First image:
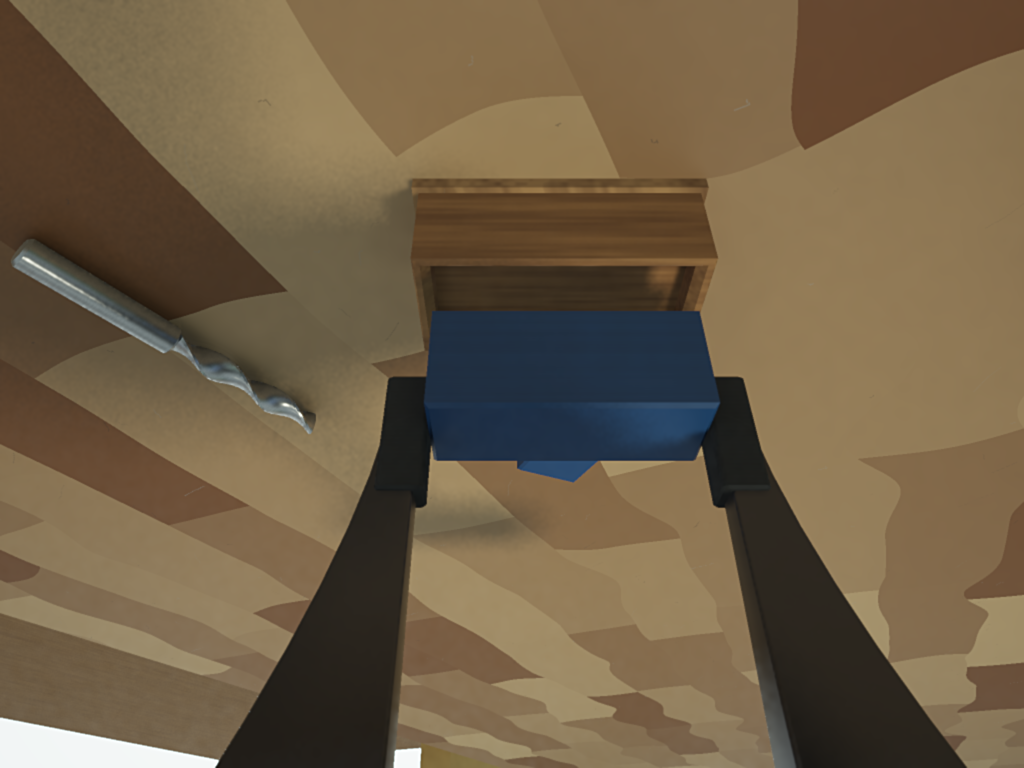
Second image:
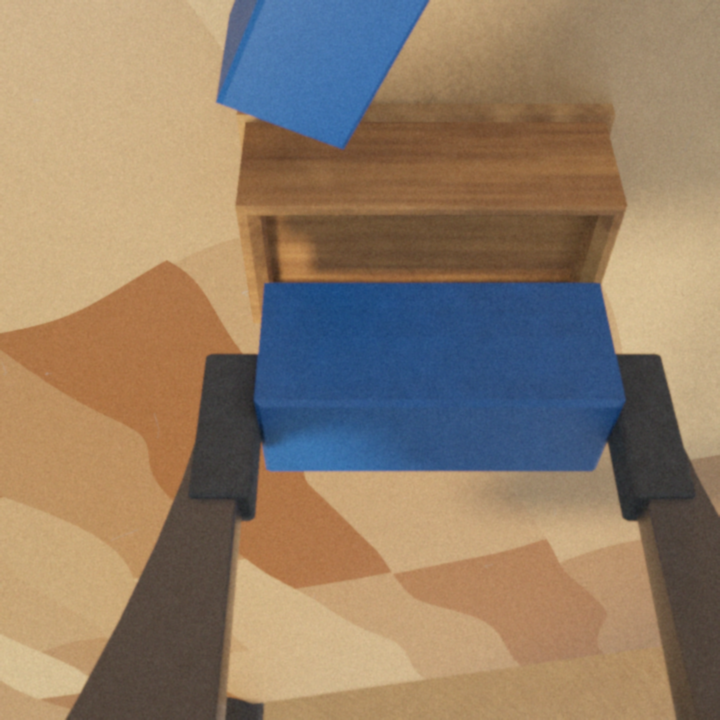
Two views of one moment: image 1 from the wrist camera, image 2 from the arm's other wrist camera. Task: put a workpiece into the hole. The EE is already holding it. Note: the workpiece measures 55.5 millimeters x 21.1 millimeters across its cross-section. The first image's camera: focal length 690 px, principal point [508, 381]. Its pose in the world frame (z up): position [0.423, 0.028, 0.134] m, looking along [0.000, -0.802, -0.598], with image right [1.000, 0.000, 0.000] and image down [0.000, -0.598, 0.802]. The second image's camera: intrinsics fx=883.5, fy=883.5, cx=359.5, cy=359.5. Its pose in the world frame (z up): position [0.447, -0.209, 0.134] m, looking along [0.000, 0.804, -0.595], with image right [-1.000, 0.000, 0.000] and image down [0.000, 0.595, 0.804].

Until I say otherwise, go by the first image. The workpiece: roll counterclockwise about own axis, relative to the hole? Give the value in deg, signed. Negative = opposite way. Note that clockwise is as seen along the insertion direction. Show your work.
Across its leading end, its midline runs from [440, 340] to [684, 340]
Matched to the hole, that would run from [440, 340] to [684, 340]
So it's rolled about 0°
Answer: 0

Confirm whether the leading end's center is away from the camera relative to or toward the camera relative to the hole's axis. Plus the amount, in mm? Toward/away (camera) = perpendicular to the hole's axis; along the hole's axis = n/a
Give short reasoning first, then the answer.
The first image: leading end at [562, 340], hole at [560, 309]
The second image: leading end at [428, 319], hole at [425, 270]
Let g be the gap along the axis, d the offset away from the first image's camera, and s the offset to the right in the first image
s ≈ 0.1 mm
In the first image it looks 6.9 mm out along the axis: 0.74 g + 0.68 d = 6.9
In the second image it looks 8.5 mm out along the axis: 0.74 g - 0.67 d = 8.5
Solving: g = 10.4 mm, d = -1.2 mm
Answer: 1.2 mm toward

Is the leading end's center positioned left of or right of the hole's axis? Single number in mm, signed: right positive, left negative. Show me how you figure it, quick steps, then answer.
Leading end at [562, 340], hole at [560, 309]
Gap along the axis ≈ 10.4 mm
Pushed straight in, it lands at [560, 305]
Its miss has a component of 0.5 px right
Scale that way ≈ 4.36 px/mm
Offset = 0.5 / 4.36 = 0.1 mm
Answer: 0.1
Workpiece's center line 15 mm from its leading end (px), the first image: [565, 396]
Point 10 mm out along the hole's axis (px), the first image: [562, 342]
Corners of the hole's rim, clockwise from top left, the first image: [429, 272], [697, 272], [675, 342], [438, 342]
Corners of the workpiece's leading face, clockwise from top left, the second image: [269, 282], [593, 282], [571, 352], [278, 352]
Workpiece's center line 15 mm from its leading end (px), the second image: [432, 390]
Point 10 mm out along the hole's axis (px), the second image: [428, 313]
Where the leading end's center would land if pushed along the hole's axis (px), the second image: [425, 275]
